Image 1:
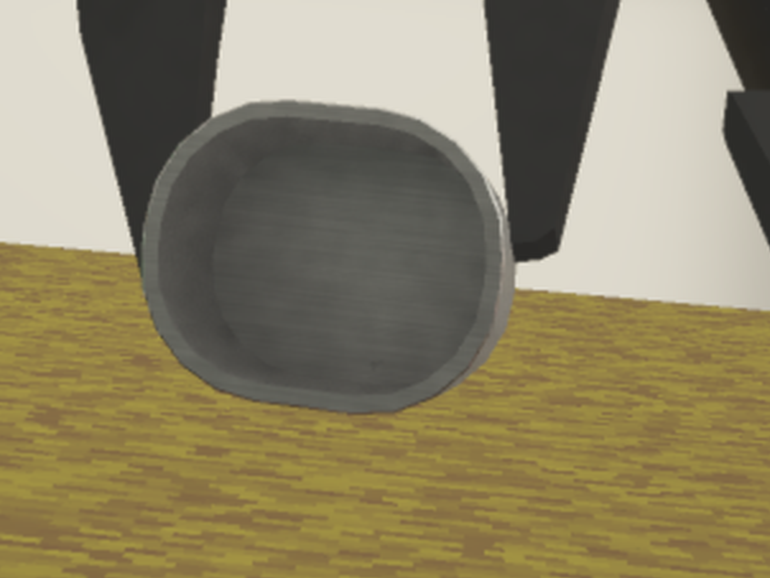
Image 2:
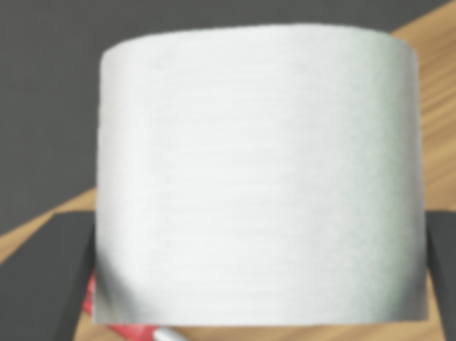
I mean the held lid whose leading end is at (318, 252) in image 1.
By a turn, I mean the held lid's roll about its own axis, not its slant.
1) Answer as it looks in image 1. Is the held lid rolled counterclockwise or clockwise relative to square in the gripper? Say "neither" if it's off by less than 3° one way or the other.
clockwise
